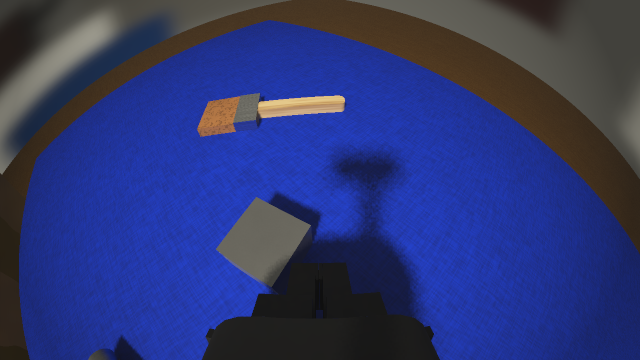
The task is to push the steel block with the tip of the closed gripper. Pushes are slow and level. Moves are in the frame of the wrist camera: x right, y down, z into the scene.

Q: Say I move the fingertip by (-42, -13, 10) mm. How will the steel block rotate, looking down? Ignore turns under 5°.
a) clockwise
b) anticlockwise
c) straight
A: a
